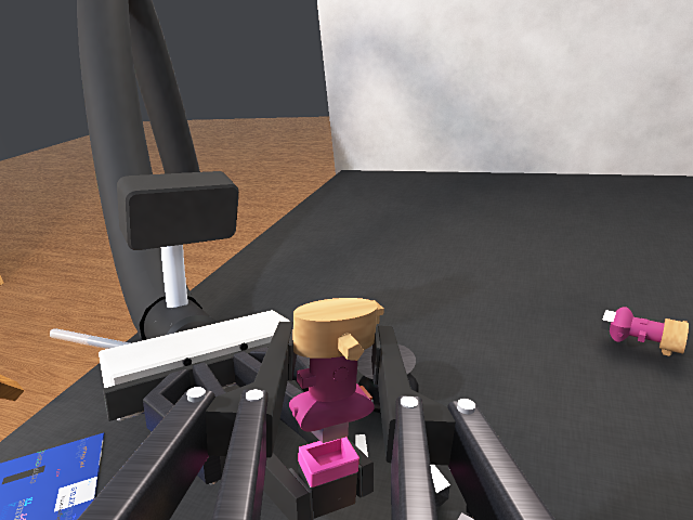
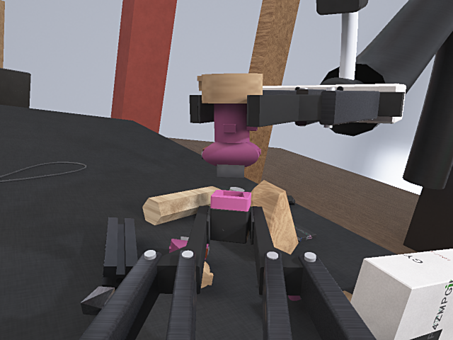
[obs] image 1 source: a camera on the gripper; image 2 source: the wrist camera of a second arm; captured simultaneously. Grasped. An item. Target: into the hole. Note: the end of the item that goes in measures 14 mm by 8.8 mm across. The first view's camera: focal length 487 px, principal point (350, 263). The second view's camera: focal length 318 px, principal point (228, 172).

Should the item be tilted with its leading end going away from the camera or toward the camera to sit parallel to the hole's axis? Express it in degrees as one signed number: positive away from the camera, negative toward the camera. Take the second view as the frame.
-4
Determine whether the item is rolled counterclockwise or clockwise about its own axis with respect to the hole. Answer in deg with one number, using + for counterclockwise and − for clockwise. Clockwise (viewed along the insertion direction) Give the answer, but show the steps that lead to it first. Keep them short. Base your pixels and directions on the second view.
Across its leading end, its midline runs from (219, 175) to (244, 176)
Matched to the hole, that would run from (219, 175) to (244, 176)
So it's rolled about 0°
Answer: 0
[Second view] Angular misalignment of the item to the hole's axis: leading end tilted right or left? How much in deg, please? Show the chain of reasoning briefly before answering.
Leading end at (231, 175)
50 mm back along its center line: (231, 75)
If it were straight, that would be at (236, 76)
The difference has a component of 4.5 px left
At about 2.05 px/mm, that's 4.5 / 2.05 = 2.2 mm
Its tail end leans asin(2.2 / 50) = 3° that way, so its leading end points right
Answer: right, 3 deg
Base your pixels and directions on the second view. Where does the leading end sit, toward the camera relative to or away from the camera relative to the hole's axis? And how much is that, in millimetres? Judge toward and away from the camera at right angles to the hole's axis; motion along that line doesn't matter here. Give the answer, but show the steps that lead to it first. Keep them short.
The second view: leading end at (231, 175), hole at (231, 193)
The first view: leading end at (330, 433), hole at (328, 452)
Let g be the gap along the axis, d the offset away from the second view's camera, and s the offset to the right in the second view
s ≈ -0.2 mm
In the second view it looks 9.3 mm out along the axis: 0.97 g + 0.24 d = 9.3
In the first view it looks 6.7 mm out along the axis: 0.7 g - 0.59 d - 0.4 s = 6.7
Solving: g = 9.6 mm, d = 0.1 mm
Answer: away, 0.1 mm
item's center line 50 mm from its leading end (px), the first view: (336, 310)
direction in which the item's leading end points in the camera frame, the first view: [-0.06, 0.94, 0.34]
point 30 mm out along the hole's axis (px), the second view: (234, 136)
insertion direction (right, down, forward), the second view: [-0.04, 0.98, 0.18]
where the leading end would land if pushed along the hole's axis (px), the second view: (231, 193)
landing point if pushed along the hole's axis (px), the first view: (329, 452)
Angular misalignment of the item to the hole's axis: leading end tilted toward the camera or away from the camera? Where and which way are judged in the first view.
toward
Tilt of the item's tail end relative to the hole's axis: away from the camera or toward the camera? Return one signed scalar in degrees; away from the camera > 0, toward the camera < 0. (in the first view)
4
